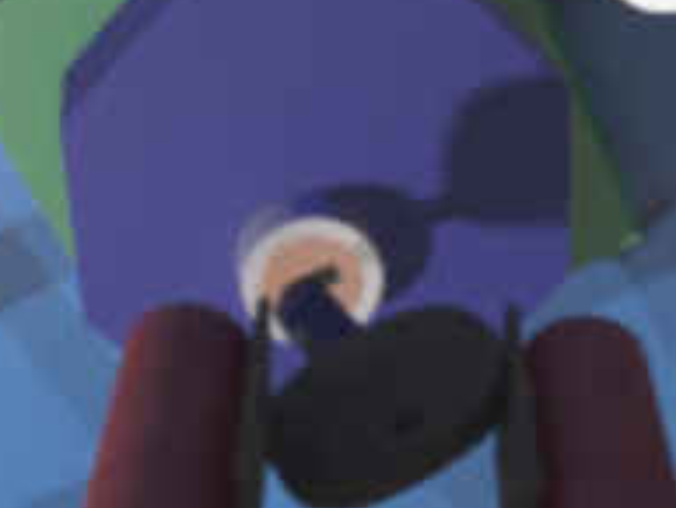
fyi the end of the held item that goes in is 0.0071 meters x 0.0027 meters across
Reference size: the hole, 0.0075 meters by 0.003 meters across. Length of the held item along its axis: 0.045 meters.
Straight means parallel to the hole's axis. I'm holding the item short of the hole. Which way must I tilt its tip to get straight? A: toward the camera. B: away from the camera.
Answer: A
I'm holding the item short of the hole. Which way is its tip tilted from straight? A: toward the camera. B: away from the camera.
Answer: B
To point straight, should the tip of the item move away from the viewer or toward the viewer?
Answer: toward
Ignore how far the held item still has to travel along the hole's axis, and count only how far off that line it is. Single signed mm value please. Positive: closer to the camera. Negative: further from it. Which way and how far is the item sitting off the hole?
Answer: 3.7
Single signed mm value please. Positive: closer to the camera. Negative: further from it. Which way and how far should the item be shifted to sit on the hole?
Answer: -3.7
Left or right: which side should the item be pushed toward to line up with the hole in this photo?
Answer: right
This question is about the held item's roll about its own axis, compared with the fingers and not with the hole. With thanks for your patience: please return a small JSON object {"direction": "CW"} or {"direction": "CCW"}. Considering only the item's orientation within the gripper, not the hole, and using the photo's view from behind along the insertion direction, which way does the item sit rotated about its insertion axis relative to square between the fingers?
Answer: {"direction": "CCW"}
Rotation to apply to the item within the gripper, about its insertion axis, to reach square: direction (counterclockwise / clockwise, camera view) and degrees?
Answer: clockwise, 28°
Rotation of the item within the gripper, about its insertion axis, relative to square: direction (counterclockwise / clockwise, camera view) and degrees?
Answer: counterclockwise, 28°
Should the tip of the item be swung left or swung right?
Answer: It should be swung right.
